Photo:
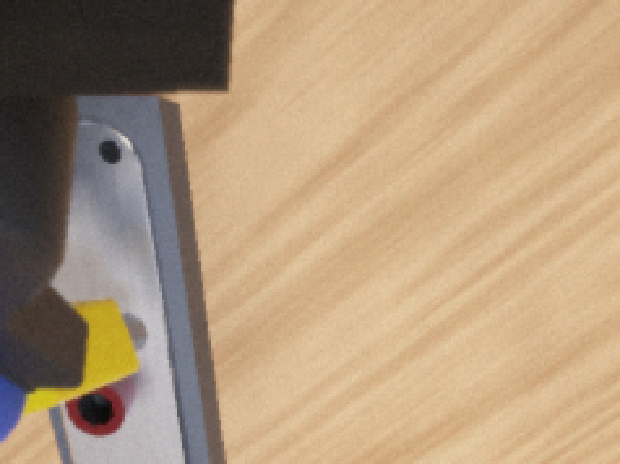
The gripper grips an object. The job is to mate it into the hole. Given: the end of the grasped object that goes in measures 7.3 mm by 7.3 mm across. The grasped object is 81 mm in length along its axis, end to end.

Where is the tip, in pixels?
(130, 332)
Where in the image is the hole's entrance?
(95, 409)
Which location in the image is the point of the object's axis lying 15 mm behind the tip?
(97, 341)
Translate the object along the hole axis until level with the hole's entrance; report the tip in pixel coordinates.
(140, 320)
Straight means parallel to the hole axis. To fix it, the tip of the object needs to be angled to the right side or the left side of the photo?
It needs to be angled to the left side.
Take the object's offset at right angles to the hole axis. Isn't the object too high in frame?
Yes
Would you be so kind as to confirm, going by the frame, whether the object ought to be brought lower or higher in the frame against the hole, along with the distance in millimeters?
Lower, 19 mm
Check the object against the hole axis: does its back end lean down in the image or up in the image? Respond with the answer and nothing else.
up
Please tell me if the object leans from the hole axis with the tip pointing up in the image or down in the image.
down
